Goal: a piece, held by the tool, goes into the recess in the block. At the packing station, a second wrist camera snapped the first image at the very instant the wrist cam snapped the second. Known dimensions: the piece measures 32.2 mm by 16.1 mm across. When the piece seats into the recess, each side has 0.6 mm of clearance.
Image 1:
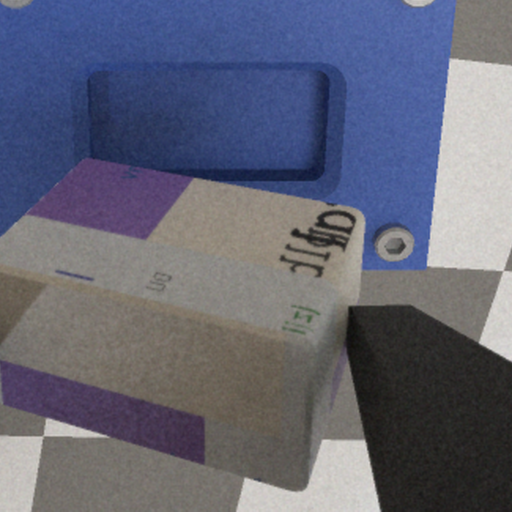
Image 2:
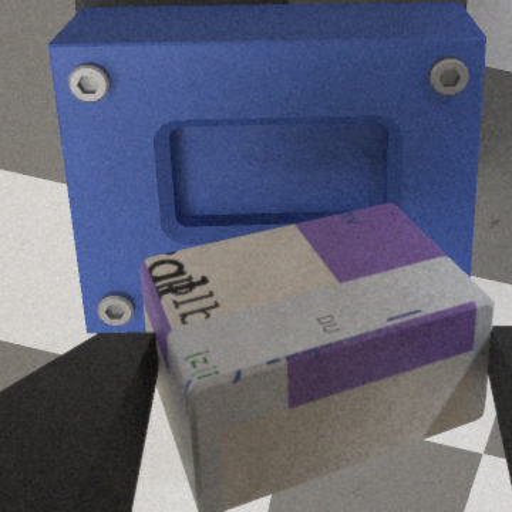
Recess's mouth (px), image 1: (208, 133)
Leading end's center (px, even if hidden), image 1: (214, 244)
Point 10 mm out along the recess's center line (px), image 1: (210, 168)
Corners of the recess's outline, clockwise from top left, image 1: (85, 76), (332, 76), (325, 188), (90, 188)
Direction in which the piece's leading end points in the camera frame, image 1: [0.36, -0.32, 0.88]
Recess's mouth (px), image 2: (280, 181)
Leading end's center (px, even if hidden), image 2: (277, 283)
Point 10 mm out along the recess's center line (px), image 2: (279, 214)
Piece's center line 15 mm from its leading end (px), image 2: (325, 359)
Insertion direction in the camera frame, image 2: [-0.05, -0.35, 0.93]
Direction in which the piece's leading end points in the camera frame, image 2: [-0.41, -0.33, 0.85]
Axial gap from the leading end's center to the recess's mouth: 27.0 mm
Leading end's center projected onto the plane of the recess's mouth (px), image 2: (280, 181)
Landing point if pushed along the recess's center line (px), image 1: (208, 134)

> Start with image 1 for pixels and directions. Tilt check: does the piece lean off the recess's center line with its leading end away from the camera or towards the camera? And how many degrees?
2° away

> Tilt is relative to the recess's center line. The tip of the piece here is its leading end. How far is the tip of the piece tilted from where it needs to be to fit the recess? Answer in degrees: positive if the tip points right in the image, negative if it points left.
+21°

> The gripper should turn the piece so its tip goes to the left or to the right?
So the tip goes to the left.

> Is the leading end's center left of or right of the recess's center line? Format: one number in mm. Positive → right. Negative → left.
0.0

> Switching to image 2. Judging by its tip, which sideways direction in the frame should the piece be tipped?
Right

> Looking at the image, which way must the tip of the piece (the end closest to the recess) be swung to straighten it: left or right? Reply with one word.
right
